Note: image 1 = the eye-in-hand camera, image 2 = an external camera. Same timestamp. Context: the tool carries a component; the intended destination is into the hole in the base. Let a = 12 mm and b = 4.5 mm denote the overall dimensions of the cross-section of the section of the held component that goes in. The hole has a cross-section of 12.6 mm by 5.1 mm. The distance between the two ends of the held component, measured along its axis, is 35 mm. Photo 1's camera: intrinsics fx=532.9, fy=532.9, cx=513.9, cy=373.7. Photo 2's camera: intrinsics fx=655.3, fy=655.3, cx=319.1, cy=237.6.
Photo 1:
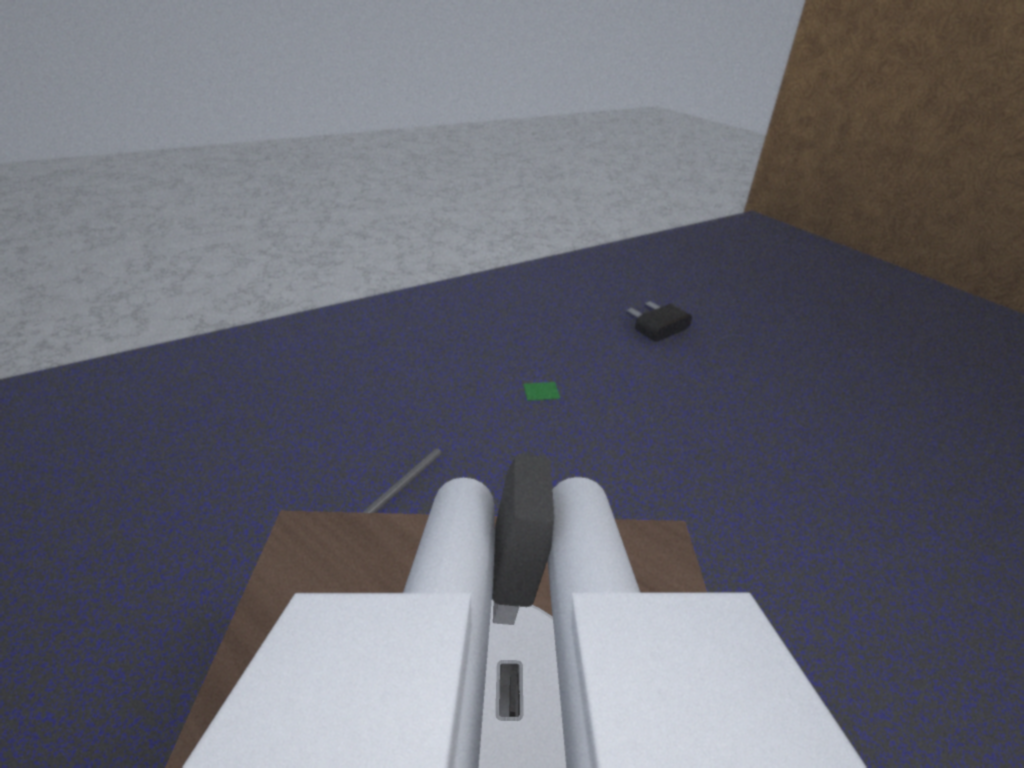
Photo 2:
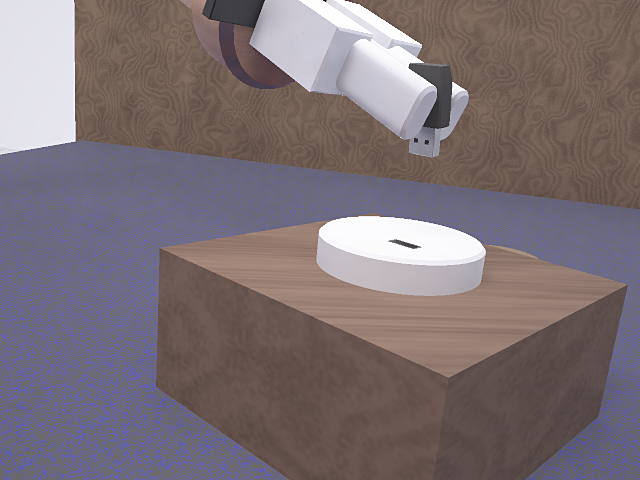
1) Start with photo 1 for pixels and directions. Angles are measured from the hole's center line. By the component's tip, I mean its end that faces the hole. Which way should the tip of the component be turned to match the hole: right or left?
Right
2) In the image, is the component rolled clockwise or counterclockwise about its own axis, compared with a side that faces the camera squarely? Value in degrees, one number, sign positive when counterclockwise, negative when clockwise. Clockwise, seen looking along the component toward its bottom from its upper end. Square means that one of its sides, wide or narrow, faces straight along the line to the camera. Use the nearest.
+13
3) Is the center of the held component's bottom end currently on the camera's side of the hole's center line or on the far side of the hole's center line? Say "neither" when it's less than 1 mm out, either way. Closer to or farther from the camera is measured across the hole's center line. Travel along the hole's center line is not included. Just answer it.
Far side
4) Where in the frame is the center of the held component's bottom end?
[503, 597]
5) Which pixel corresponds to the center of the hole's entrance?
[509, 689]
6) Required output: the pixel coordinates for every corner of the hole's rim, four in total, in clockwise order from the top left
[500, 663], [519, 663], [519, 717], [498, 716]
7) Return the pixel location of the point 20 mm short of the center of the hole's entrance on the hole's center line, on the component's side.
[512, 649]
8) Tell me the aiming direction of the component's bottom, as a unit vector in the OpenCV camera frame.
[-0.16, 0.80, 0.58]
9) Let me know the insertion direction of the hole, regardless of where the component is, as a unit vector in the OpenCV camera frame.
[-0.03, 0.81, 0.59]
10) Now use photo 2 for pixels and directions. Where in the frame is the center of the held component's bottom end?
[423, 154]
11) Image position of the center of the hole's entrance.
[404, 244]
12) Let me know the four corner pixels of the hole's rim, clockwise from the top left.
[389, 241], [396, 239], [420, 247], [413, 248]
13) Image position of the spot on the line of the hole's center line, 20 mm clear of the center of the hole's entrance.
[410, 197]
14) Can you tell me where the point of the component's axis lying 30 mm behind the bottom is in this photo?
[428, 78]
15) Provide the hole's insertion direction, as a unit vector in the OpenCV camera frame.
[-0.09, 0.96, 0.26]
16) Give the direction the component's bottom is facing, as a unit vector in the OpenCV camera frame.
[-0.01, 0.94, 0.35]
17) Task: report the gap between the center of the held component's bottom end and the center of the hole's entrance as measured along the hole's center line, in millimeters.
37.9 mm
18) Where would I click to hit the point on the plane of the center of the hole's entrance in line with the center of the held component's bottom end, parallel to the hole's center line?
[411, 244]
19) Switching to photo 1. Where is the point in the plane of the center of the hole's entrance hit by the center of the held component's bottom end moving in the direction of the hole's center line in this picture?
[500, 680]
